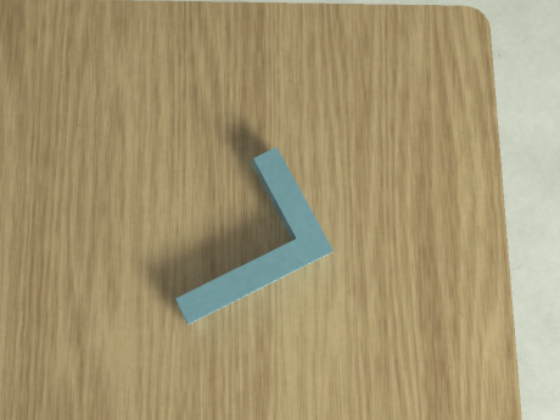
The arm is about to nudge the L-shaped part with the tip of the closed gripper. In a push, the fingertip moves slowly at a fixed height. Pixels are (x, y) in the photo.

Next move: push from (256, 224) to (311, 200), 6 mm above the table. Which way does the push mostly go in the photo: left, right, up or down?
right

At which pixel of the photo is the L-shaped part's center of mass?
(265, 245)

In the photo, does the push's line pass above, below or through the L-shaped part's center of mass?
Above it

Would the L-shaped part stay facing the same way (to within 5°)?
No
